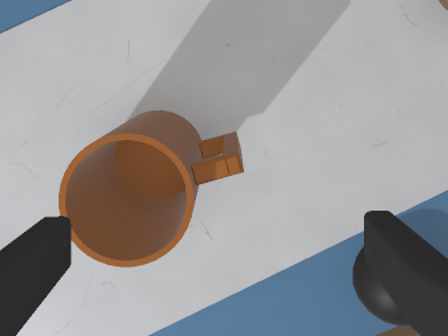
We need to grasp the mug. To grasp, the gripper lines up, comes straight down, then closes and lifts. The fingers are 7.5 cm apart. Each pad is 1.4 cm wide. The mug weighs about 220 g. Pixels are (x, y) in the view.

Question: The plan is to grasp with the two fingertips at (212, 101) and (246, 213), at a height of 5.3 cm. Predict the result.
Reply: It's held firmly, and lifts cleanly.
